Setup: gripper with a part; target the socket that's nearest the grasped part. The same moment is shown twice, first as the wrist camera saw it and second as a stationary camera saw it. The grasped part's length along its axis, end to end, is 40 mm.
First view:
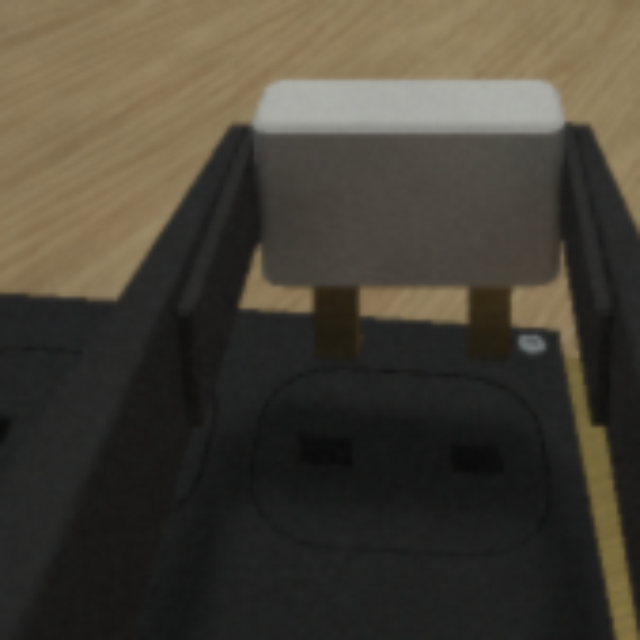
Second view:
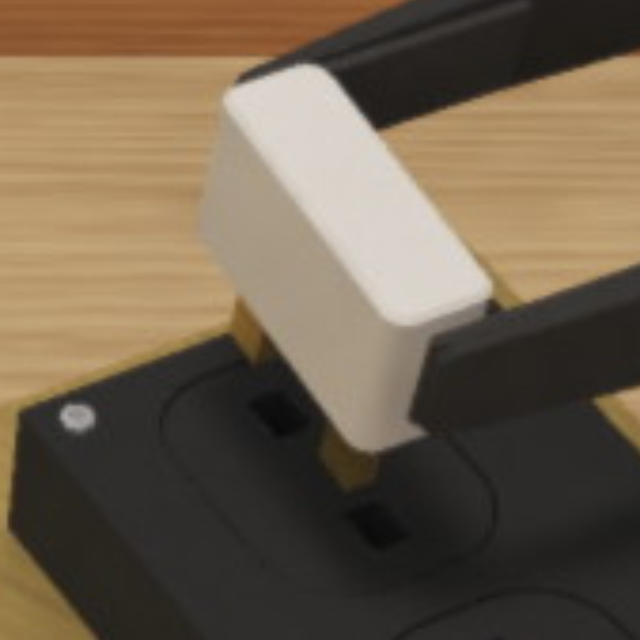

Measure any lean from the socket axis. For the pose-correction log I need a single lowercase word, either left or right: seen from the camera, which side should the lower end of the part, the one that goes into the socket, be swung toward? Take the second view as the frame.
right
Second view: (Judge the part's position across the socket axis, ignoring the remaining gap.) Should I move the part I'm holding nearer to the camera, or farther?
I should move it farther.
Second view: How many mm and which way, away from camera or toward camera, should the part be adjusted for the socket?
3.4 mm away from the camera.
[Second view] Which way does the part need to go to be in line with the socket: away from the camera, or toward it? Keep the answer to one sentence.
It needs to go away from the camera.
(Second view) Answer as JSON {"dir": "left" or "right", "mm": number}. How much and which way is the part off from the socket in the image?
{"dir": "left", "mm": 4.7}
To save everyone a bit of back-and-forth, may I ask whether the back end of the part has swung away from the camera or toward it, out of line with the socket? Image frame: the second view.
Toward
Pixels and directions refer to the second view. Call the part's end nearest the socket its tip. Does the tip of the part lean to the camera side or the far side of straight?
It leans to the far side, by 5°.
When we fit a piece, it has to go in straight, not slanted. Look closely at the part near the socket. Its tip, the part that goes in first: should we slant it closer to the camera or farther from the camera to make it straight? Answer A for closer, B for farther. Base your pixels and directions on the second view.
A
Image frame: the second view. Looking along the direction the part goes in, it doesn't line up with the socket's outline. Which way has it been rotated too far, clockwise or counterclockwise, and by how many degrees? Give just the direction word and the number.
clockwise 2
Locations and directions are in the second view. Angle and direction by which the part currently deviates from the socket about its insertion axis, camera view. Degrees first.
2° clockwise
